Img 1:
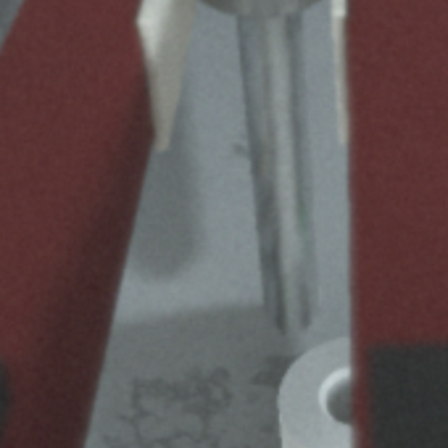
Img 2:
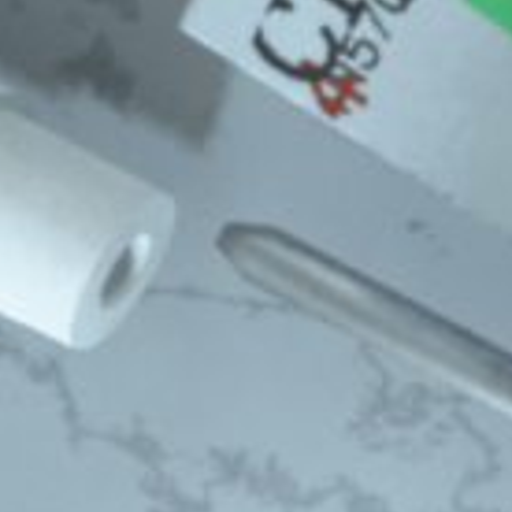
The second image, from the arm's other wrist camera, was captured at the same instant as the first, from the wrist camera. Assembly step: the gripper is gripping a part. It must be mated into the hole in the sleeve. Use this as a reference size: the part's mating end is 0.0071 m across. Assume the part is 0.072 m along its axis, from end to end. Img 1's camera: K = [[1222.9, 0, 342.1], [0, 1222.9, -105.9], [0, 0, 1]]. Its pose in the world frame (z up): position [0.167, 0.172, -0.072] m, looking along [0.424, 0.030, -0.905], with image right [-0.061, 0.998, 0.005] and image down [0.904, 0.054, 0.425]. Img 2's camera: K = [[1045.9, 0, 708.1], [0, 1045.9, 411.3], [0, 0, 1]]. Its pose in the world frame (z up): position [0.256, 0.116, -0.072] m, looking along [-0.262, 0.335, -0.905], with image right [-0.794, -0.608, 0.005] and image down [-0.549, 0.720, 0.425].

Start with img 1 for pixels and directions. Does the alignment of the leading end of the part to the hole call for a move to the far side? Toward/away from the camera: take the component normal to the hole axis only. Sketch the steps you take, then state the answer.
Img 1: tip at (294, 330), hole at (356, 395)
Img 2: tip at (223, 234), hole at (125, 272)
Let g be the gap along the axis, d the offset away from img 1's camera, and s the offset to the right in img 1
s ≈ -7.0 mm
In img 1 it looks 7.8 mm out along the axis: 0.68 g + 0.74 d + 0.02 s = 7.8
In img 2 it looks 6.2 mm out along the axis: 0.96 g + 0.23 d + 0.15 s = 6.2
Solving: g = 6.4 mm, d = 4.9 mm
Answer: no

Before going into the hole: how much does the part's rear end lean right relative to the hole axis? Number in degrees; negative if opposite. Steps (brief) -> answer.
Tip at (294, 330)
30 mm back along its center line: (278, 129)
If it were straight, that would be at (278, 129)
The difference has a component of 0.0 px right
At about 8.9 px/mm, that's 0.0 / 8.9 = 0.0 mm
Its rear end leans asin(0.0 / 30) = 0° that way
Answer: 0
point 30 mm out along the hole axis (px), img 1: (345, 198)
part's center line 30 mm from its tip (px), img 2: (468, 364)
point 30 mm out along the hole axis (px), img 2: (382, 403)
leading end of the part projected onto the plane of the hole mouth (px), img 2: (167, 204)
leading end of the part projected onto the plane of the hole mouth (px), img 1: (297, 368)
